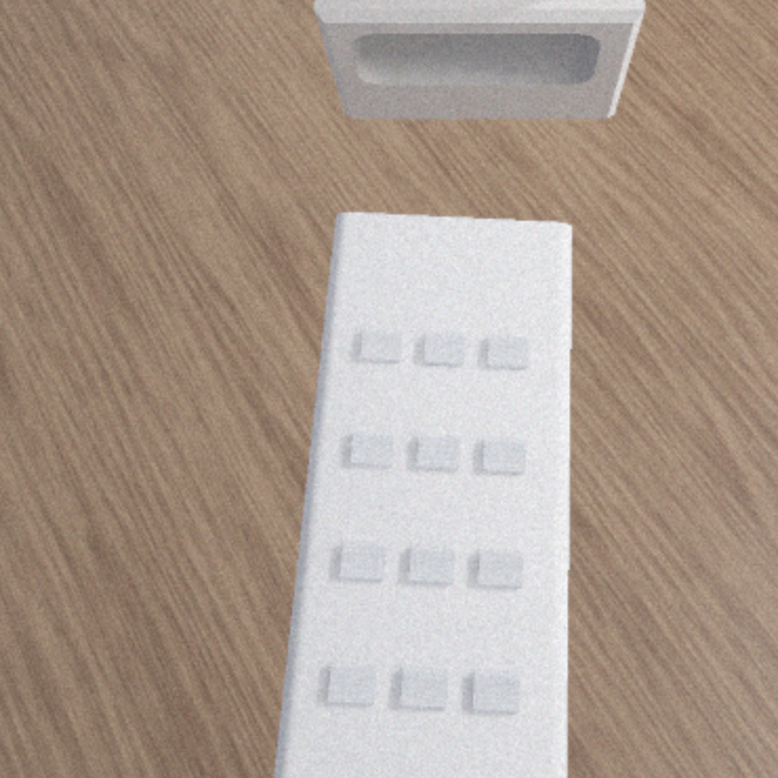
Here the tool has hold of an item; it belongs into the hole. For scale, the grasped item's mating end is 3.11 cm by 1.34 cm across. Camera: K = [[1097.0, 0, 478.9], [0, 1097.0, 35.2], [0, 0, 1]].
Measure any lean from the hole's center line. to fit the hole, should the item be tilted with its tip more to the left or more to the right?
left
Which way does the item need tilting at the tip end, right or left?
Left
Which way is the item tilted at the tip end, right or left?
Right
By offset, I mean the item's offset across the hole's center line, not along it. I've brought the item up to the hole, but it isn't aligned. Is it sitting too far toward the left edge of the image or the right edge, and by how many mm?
The left edge, 2.9 mm
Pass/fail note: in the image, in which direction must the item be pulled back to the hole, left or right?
Right
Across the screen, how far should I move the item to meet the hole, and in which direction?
2.9 mm to the right
